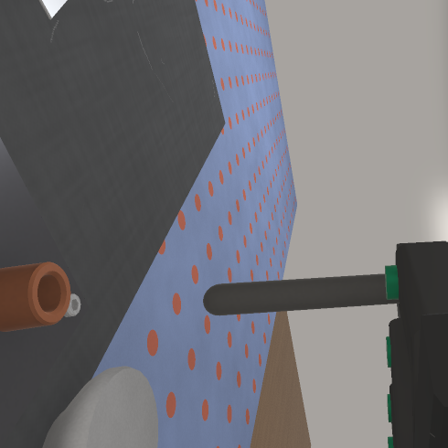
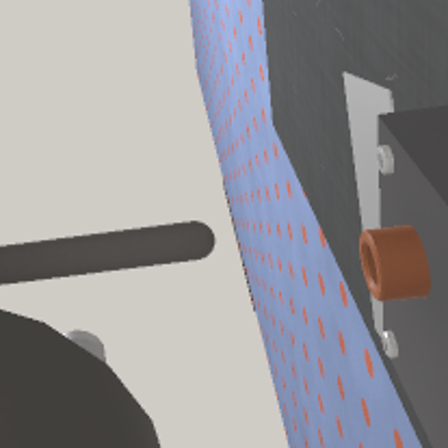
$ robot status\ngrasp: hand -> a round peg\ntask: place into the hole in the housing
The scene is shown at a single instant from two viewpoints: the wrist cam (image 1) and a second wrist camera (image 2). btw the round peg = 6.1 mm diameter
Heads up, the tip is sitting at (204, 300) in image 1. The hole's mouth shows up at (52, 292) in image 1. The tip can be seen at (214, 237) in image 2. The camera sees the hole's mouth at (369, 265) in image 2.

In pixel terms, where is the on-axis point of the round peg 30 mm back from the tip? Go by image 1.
(360, 290)

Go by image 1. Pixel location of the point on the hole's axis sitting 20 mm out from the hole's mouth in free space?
(174, 275)

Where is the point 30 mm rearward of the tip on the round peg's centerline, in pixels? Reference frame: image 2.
(26, 262)

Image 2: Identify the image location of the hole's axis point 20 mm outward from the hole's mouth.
(239, 279)

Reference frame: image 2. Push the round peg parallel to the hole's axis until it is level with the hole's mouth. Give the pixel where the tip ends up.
(365, 220)

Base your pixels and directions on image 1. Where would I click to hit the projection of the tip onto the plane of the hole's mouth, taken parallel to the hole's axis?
(73, 320)

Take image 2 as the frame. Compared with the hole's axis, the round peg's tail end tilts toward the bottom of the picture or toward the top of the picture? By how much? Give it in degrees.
Down, 1°

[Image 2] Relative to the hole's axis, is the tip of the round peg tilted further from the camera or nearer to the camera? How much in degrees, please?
Further, 5°

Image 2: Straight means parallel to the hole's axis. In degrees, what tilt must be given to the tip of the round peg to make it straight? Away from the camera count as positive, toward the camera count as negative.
-5°

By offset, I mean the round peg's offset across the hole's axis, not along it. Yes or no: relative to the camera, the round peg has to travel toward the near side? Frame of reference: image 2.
No

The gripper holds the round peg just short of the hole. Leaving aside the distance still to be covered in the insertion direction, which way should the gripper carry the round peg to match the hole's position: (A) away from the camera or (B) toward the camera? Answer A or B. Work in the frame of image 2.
A

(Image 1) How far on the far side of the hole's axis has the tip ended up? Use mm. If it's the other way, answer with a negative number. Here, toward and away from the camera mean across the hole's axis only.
5.5

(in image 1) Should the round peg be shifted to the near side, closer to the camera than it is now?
Yes

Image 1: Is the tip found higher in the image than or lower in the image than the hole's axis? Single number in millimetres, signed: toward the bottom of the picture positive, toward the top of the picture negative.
5.4

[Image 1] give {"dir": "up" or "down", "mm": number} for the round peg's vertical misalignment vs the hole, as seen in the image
{"dir": "down", "mm": 5.4}
